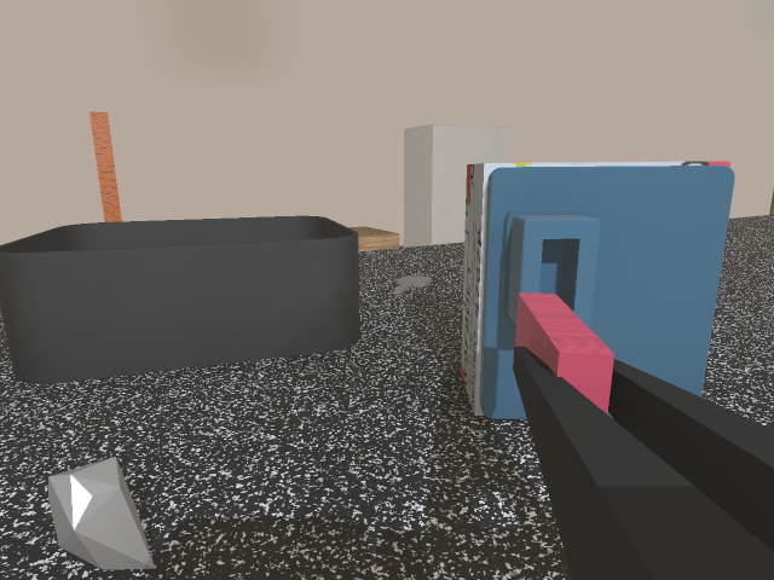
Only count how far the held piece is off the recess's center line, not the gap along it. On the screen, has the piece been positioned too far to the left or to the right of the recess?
It has been positioned too far to the left.

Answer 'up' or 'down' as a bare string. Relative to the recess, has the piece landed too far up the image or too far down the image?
down

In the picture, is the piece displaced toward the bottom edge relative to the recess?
Yes

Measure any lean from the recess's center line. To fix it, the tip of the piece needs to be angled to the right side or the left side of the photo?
It needs to be angled to the left side.

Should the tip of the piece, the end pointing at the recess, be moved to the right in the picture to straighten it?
No

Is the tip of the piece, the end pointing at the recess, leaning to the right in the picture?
Yes
